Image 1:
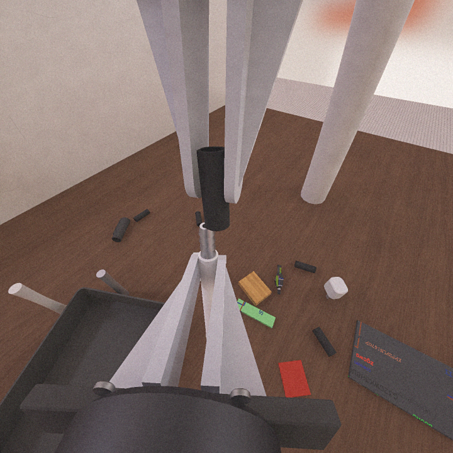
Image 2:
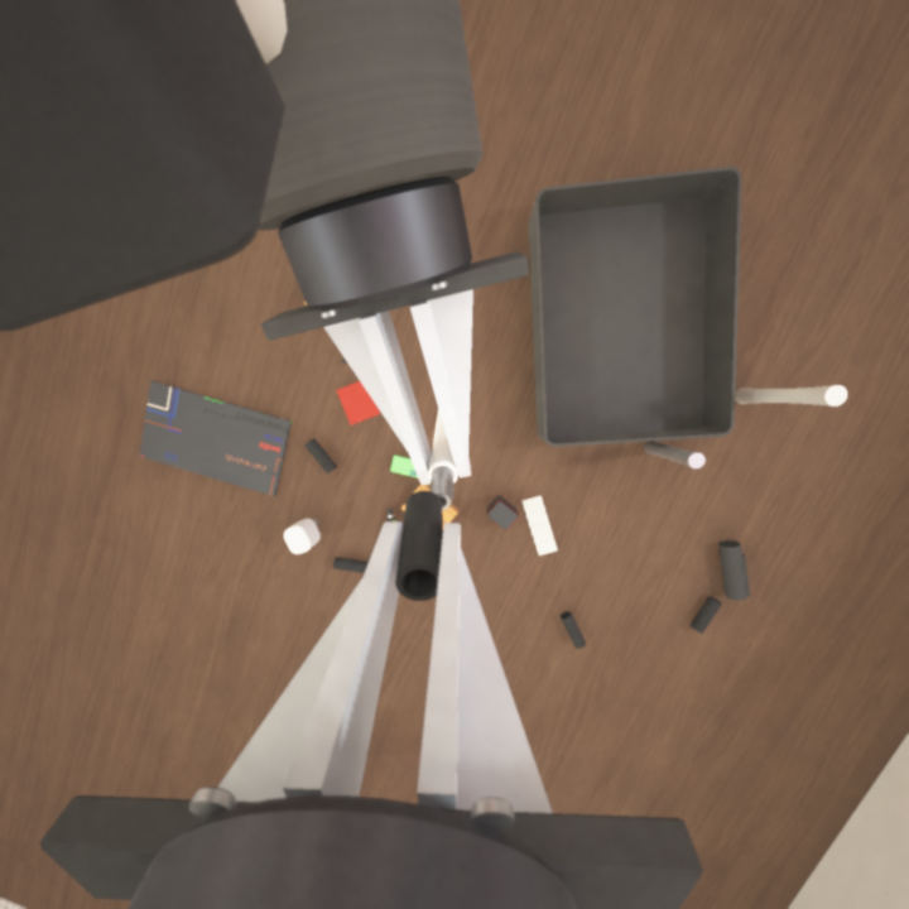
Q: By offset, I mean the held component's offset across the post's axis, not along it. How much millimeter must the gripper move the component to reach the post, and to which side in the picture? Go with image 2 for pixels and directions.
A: 5.8 mm to the right
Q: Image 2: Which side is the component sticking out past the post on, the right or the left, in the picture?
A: left
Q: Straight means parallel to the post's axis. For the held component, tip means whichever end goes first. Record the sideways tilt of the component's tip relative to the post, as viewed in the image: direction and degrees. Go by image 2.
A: Left, 3.2°
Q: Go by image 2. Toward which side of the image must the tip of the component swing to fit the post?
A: Right
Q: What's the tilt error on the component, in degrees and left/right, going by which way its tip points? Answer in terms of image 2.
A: 3.2° left
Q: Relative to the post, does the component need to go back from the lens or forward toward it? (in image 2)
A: Forward toward the lens, 1.7 mm.
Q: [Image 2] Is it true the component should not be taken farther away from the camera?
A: Yes
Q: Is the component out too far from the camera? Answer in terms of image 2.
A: Yes
